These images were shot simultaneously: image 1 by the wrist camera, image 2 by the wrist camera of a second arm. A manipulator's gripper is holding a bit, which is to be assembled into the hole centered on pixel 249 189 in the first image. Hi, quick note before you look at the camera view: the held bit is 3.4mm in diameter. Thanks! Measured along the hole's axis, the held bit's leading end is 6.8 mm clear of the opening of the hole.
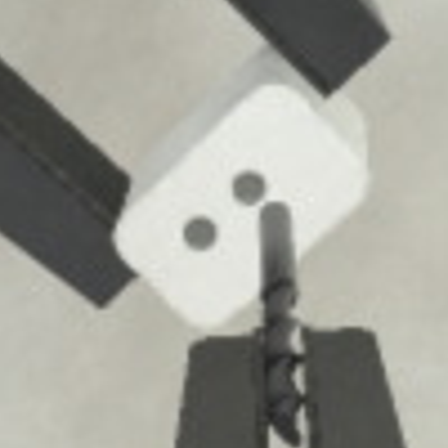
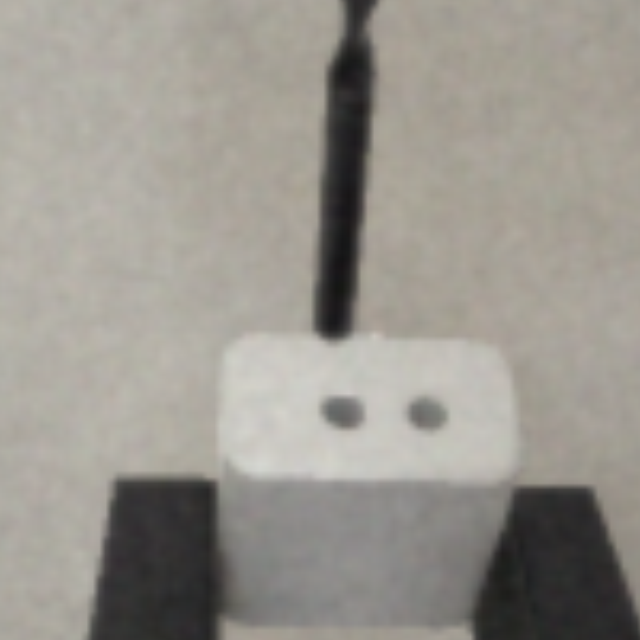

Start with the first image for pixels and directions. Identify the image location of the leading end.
[275, 216]

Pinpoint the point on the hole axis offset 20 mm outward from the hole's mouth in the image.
[240, 249]

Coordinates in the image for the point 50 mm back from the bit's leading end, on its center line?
[286, 408]

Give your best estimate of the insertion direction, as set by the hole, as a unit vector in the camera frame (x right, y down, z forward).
[0.10, -0.43, 0.90]

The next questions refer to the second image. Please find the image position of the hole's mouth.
[344, 409]

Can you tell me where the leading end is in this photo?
[333, 330]

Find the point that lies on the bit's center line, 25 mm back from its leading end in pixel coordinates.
[351, 73]

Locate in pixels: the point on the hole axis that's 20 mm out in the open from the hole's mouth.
[371, 229]

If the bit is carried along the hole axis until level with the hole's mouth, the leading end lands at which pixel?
[325, 385]

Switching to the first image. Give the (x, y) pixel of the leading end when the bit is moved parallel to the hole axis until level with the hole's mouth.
[276, 197]

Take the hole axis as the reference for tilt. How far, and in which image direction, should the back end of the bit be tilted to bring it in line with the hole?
2.4° to the left

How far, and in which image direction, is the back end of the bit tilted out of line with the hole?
2.4° to the right

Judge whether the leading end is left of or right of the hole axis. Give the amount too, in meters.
Right, 0.0029 m
